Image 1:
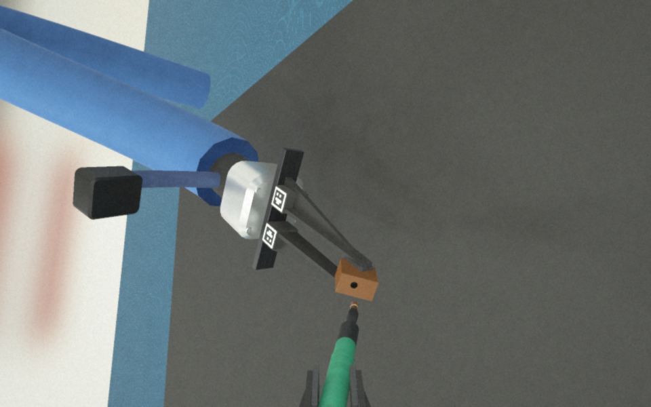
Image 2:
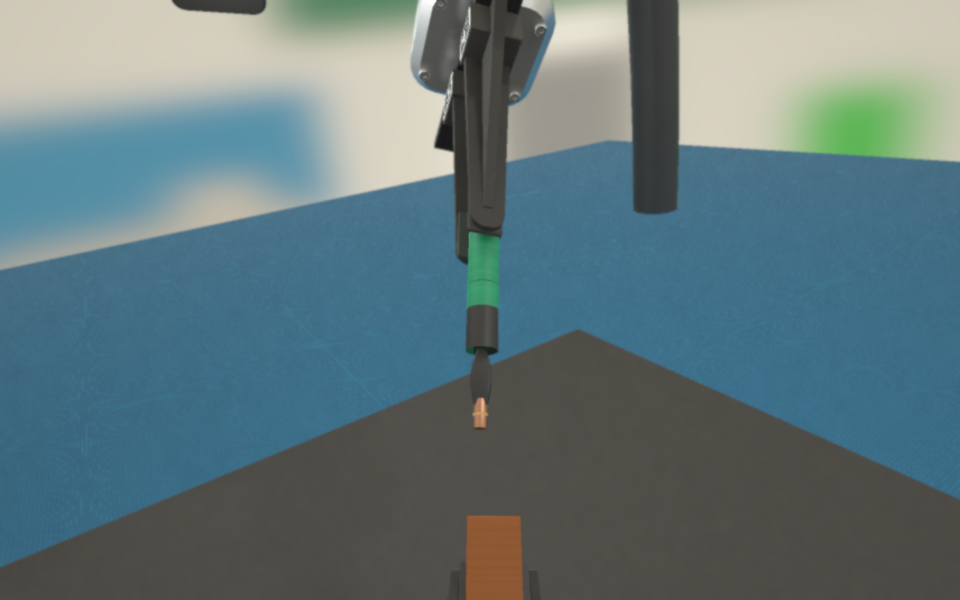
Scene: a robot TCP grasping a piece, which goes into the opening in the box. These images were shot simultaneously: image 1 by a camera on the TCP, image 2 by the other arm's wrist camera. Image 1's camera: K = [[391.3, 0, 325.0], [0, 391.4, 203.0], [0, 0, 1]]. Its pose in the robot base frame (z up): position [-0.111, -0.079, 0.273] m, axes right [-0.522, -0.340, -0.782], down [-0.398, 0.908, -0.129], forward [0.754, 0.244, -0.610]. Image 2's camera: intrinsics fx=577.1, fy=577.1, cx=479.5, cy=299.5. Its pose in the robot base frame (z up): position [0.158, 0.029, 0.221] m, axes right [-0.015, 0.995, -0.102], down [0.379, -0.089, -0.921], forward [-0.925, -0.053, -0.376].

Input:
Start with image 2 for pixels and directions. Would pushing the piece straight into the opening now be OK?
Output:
Not yet. Swing the piece's rear end 10° away from the camera, pivoting on its tip. Shift the piece 3 mm right and 2 mm away from the camera. Then push it straight in.
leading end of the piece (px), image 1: [354, 304]
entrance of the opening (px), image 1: [354, 285]
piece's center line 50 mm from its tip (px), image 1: [341, 365]
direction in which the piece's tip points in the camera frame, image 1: [0.19, -0.27, 0.94]
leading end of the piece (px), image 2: [480, 428]
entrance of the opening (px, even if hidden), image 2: [490, 525]
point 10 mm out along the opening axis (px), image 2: [490, 487]
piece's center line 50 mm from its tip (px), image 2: [483, 273]
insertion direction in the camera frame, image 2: [0.00, 0.83, -0.56]
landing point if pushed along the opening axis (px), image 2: [479, 523]
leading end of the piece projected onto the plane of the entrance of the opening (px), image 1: [352, 280]

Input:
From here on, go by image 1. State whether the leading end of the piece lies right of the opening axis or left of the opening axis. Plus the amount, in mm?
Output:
left, 1 mm

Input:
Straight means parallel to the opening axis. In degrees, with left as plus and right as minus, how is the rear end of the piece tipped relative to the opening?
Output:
+10°

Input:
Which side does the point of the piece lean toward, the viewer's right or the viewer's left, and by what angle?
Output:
The viewer's right, 10°
